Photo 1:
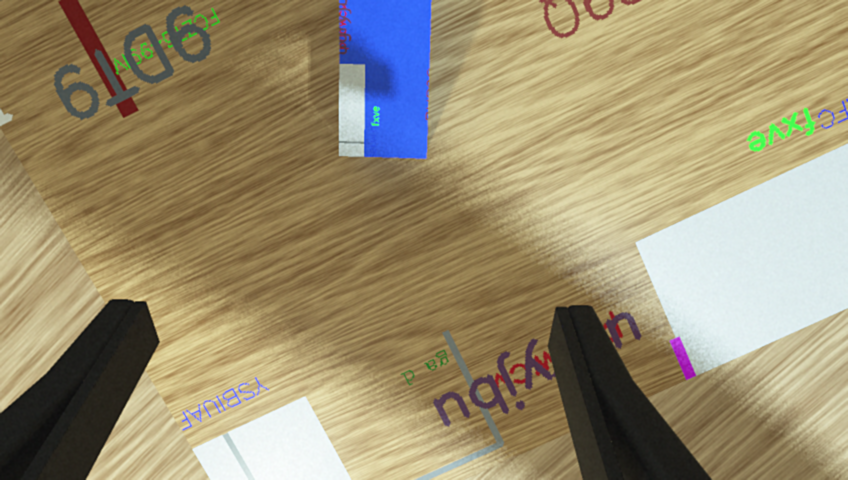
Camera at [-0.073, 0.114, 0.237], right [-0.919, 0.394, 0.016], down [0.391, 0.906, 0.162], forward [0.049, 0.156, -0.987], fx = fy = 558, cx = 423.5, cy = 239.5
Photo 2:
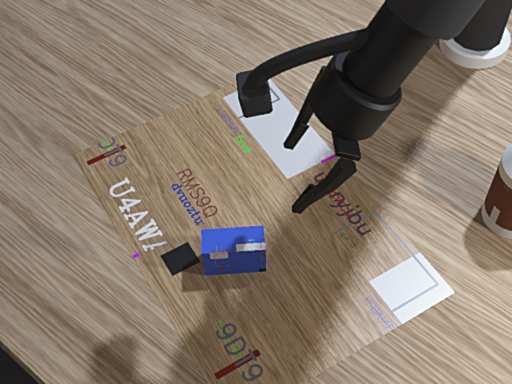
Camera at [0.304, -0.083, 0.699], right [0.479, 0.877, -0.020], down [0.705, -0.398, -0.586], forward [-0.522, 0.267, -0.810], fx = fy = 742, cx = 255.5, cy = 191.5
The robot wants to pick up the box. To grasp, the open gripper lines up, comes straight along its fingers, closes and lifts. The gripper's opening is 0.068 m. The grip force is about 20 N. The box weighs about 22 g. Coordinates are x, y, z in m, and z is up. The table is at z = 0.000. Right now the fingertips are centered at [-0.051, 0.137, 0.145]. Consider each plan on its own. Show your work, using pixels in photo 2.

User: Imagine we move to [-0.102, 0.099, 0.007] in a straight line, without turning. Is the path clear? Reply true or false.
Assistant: Path of the gripper's tip: [291, 177] to [236, 233]
Height above the table: 0.145 m to 0.007 m
After 0.107 m, a finger hits the box at [257, 249].
Answer: false

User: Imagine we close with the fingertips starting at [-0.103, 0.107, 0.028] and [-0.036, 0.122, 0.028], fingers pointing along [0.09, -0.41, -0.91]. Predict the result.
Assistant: Open fingertips: [241, 220] and [283, 260]
Their height above the table: 0.028 m
Way in: clear.
The fingers overlap it by 0.018 m from their tips.
They meet a corner or a slope.
That's too steep for friction to hold.
Answer: It slips out as the fingers close.

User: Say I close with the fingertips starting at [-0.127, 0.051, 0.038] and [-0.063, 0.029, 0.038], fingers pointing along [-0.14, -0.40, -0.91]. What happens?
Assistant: Open fingertips: [184, 219] and [192, 273]
Their height above the table: 0.038 m
Way in: clear.
Between the pads: nothing. They close 0.003 m to the side of it.
Answer: The fingers miss it, and close on air.

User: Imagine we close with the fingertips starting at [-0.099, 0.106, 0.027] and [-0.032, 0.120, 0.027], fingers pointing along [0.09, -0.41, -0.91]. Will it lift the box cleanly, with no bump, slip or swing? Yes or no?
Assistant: Open fingertips: [242, 223] and [284, 264]
Their height above the table: 0.027 m
Way in: clear.
The fingers overlap it by 0.020 m from their tips.
They meet a corner or a slope.
That's too steep for friction to hold.
Answer: No

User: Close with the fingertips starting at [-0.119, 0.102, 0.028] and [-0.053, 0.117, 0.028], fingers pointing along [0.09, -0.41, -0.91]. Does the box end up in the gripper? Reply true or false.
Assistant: Open fingertips: [231, 210] and [272, 250]
Their height above the table: 0.028 m
Way in: clear.
The fingers overlap it by 0.018 m from their tips.
They only catch its edge, so the first finger pushes it aside.
Answer: false

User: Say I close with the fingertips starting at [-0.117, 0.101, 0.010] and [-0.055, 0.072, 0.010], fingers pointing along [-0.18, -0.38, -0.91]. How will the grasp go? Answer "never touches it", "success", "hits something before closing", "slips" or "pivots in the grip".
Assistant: Open fingertips: [231, 222] and [234, 275]
Their height above the table: 0.010 m
Way in: clear.
The fingers overlap it by 0.042 m from their tips.
Width at the pads: 0.029 m
Once gripped, the pads press on it head-on.
Weight: about 22 g
Center of mass: [234, 250]
The pads can hold that.
Answer: success

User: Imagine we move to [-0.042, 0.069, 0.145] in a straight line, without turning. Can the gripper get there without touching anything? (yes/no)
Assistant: Path of the gripper's tip: [291, 177] to [231, 214]
Height above the table: 0.145 m to 0.145 m
Nothing is in the way.
Answer: yes

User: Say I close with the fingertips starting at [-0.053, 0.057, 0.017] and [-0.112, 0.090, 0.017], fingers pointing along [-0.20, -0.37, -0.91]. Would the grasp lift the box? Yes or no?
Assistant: Open fingertips: [222, 280] and [224, 225]
Their height above the table: 0.017 m
Way in: clear.
The fingers overlap it by 0.034 m from their tips.
Width at the pads: 0.029 m
Once gripped, the pads press on it head-on.
Weight: about 22 g
Center of mass: [234, 250]
The pads can hold that.
Answer: Yes
